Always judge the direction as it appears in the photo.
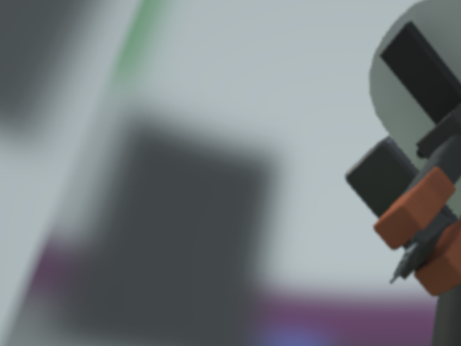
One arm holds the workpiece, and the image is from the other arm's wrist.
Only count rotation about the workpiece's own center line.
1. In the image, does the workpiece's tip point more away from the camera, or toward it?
Toward
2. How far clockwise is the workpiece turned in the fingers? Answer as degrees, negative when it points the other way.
-23
